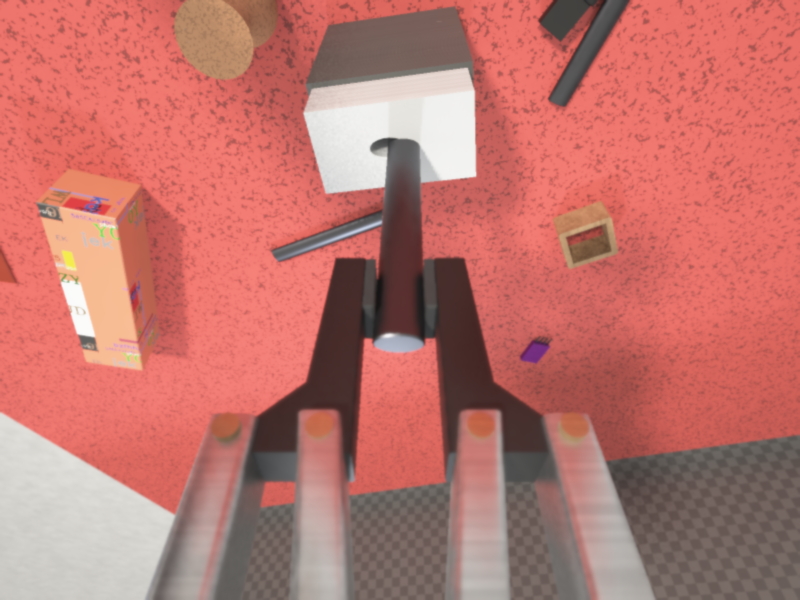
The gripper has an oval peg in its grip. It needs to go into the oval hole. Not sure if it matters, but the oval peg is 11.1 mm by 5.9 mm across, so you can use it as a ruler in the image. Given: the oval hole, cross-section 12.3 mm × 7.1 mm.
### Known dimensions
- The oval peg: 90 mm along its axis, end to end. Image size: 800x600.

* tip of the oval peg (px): [403, 146]
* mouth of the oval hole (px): [387, 147]
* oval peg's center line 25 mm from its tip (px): [402, 183]
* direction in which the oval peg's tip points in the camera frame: [0.02, -0.69, 0.72]
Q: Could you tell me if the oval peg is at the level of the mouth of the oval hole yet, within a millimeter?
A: yes
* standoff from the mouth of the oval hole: 0.2 mm
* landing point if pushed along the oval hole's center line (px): [403, 145]
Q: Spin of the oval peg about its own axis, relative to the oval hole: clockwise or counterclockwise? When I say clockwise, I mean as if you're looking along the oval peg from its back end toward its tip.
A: clockwise
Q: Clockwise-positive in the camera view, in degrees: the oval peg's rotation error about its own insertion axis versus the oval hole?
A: 7.4°
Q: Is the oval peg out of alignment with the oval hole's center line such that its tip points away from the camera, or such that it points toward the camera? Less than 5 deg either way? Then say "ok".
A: ok
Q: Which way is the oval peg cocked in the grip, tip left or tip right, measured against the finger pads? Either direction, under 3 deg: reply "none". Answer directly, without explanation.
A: none
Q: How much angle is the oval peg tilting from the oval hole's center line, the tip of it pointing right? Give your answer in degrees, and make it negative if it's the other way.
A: 1.0
